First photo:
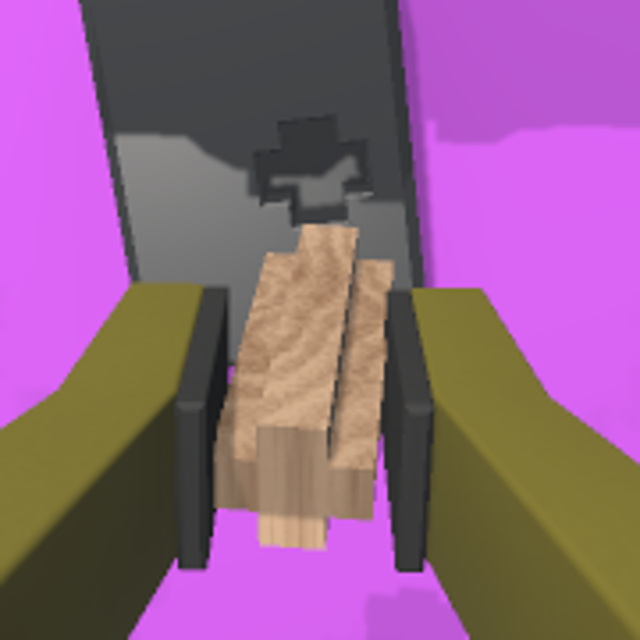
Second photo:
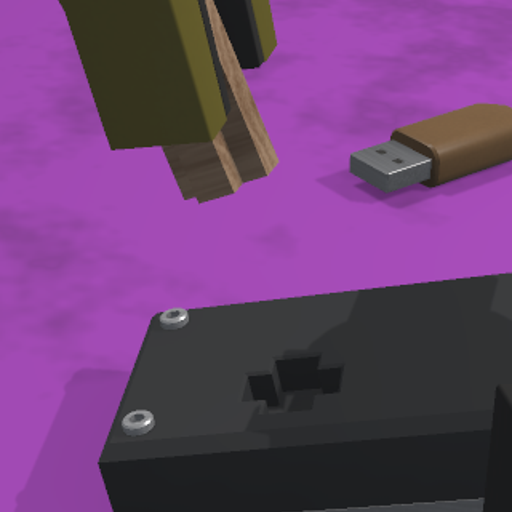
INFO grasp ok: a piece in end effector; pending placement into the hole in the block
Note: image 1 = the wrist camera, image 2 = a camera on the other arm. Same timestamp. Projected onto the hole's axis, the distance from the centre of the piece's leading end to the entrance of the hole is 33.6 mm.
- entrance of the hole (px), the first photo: (313, 174)
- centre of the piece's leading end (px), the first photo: (329, 279)
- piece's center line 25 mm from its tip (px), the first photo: (297, 455)
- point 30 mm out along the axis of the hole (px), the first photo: (312, 257)
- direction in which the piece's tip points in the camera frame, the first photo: [0.08, -0.48, 0.87]
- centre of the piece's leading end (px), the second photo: (231, 181)
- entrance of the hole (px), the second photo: (291, 382)
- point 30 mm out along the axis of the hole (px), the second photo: (247, 198)
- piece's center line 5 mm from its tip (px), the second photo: (217, 147)
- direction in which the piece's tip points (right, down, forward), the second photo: [0.39, 0.89, 0.24]
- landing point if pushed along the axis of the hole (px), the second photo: (282, 389)
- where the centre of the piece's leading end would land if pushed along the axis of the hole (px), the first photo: (326, 180)
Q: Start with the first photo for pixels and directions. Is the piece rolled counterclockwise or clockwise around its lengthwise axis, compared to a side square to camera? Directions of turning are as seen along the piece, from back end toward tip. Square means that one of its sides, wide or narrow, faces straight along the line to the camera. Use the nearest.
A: counterclockwise
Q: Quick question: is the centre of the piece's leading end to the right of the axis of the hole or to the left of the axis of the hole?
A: right
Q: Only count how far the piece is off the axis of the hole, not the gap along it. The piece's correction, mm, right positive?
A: -2 mm
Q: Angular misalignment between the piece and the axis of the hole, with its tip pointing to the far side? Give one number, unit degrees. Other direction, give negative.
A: -12
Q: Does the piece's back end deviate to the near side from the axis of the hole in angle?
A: no
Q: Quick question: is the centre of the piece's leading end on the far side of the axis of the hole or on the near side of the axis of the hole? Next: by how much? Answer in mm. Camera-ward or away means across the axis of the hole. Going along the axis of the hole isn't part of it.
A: far side, 1 mm
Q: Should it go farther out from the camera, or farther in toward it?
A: Farther in toward the camera, 1 mm.
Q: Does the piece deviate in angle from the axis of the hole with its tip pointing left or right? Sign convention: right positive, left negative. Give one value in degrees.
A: 6
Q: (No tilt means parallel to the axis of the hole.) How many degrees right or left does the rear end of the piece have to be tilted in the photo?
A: 6° right.
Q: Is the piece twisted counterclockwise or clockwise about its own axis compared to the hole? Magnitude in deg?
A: clockwise, 8 degrees
